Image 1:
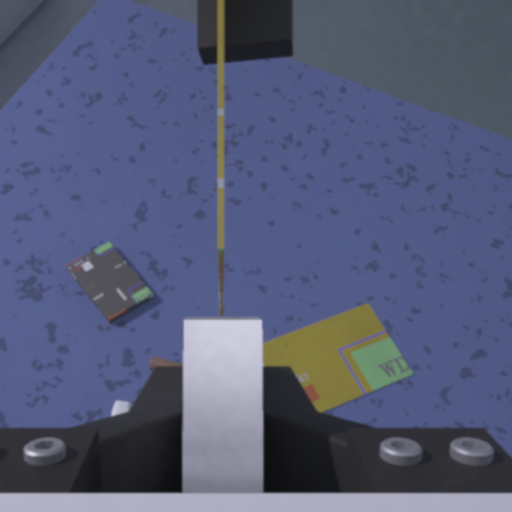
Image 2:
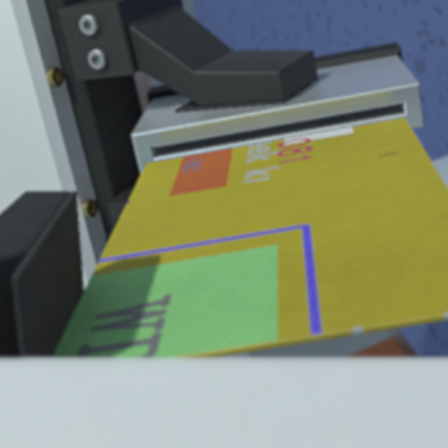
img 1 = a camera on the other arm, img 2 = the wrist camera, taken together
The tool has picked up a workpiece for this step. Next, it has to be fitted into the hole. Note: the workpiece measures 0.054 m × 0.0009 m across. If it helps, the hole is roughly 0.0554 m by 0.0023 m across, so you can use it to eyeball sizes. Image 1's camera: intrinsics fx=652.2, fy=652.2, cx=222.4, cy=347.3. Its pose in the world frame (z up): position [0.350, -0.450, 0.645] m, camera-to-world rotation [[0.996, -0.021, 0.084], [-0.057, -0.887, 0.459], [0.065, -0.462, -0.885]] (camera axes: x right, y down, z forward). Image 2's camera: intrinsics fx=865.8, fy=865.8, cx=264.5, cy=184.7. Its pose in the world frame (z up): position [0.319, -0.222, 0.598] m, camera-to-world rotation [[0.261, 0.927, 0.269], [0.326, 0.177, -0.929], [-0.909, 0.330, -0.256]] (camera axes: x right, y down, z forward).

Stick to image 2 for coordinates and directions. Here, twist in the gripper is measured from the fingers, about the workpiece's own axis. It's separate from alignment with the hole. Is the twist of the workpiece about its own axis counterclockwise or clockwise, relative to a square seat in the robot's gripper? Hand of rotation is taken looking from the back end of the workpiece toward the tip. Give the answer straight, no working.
Counterclockwise
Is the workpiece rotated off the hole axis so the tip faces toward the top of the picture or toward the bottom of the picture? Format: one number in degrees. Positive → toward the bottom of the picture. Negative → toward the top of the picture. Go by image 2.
0
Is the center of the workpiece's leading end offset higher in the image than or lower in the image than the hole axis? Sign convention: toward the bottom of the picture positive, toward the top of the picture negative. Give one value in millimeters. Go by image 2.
-0.2
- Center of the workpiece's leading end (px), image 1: (221, 290)
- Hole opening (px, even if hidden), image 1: (222, 346)
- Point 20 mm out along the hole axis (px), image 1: (222, 234)
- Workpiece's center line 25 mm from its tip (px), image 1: (221, 154)
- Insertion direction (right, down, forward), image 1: [0.00, 0.99, -0.12]
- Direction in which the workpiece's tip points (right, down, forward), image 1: [0.00, 0.99, -0.12]
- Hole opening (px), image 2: (277, 131)
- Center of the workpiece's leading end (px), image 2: (274, 142)
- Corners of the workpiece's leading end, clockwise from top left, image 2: (153, 161), (397, 118), (398, 122), (154, 165)
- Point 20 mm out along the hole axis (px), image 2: (278, 157)
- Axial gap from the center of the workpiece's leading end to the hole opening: 9.8 mm
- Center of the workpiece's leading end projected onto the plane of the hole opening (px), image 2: (274, 130)
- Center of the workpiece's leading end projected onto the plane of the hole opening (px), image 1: (221, 345)
